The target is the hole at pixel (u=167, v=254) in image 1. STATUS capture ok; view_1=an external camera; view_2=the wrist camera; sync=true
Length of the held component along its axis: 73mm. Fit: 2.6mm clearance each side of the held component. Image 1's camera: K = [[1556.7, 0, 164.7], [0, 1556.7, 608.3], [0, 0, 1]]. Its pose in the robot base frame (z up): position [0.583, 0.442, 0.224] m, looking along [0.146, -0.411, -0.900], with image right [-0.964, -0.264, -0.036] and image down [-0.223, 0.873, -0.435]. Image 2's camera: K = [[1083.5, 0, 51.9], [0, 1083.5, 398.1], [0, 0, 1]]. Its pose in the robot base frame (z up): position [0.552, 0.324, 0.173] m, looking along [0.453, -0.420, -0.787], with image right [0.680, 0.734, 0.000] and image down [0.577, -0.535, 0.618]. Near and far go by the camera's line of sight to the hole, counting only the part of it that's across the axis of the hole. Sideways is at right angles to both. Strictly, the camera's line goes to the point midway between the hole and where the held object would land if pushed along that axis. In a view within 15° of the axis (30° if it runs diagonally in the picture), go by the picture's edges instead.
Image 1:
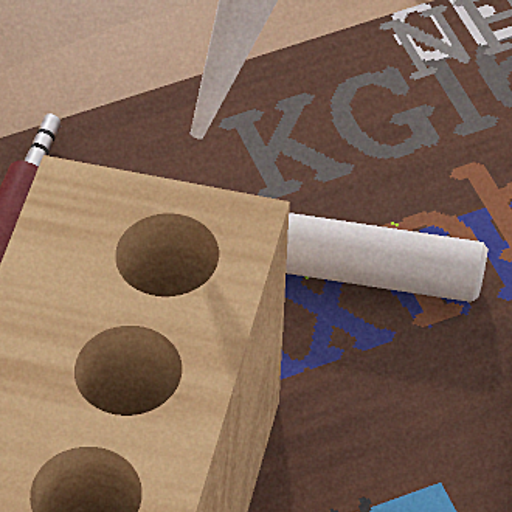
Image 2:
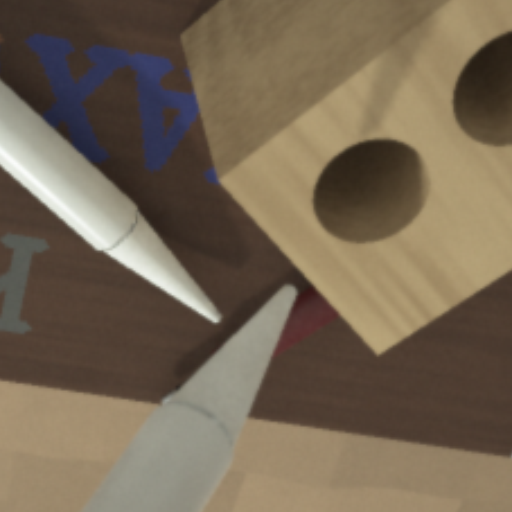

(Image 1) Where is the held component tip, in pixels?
(196, 135)
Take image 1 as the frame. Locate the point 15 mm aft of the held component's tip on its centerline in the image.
(235, 31)
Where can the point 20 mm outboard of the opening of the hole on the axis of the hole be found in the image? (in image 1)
(161, 153)
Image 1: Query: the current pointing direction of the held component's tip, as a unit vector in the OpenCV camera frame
[-0.33, 0.73, 0.60]
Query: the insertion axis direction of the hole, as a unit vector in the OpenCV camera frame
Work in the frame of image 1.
[0.04, 0.43, 0.90]
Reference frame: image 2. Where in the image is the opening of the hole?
(371, 192)
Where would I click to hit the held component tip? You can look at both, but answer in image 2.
(289, 291)
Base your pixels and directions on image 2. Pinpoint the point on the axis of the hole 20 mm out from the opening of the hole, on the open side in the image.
(413, 277)
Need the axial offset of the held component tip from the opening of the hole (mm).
9 mm
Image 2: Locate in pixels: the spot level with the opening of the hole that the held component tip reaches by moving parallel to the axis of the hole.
(277, 253)
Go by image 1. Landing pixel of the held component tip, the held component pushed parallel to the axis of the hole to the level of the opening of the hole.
(197, 180)
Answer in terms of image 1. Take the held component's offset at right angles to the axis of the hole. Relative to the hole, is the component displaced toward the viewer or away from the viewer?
Away from the viewer
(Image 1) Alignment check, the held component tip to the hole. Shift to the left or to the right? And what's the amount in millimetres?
left, 5 mm
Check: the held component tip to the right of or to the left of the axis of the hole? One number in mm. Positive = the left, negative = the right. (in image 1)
-5
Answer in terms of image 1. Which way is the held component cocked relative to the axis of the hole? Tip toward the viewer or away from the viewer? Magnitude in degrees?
toward, 25 degrees
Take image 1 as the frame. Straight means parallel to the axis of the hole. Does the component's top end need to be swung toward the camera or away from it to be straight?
The top end needs to be swung toward the camera.
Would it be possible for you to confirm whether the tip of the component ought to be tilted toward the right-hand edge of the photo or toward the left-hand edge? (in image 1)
It ought to be tilted toward the right-hand edge.
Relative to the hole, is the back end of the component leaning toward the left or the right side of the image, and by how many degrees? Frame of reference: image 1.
Toward the right side, 22 degrees
